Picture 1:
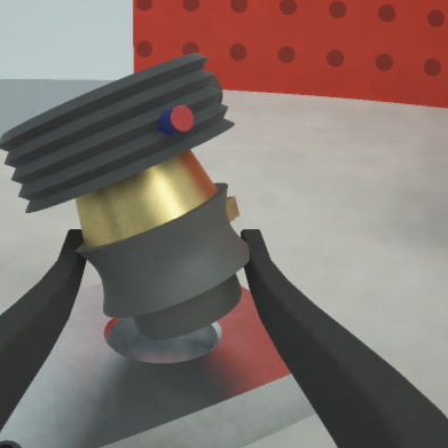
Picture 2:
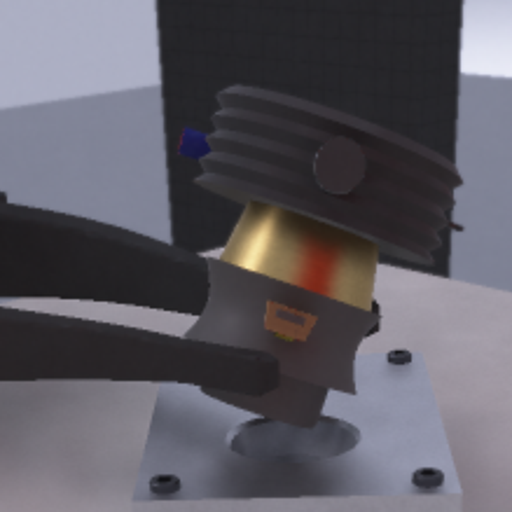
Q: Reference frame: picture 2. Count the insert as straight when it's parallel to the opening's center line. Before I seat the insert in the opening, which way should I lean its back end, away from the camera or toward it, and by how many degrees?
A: Toward the camera, by 15 degrees.
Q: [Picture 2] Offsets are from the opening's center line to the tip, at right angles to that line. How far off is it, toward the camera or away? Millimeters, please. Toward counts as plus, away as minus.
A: +3.0 mm
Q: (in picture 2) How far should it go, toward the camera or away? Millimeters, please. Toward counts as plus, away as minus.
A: -3.0 mm
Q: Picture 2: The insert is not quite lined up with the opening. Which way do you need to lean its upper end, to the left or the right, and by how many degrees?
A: To the left, 20°
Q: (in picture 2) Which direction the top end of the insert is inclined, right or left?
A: It is inclined to the right.
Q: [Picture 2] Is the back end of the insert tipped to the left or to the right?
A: right
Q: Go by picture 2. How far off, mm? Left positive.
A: 6.8 mm
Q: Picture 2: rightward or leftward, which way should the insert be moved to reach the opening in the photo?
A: rightward
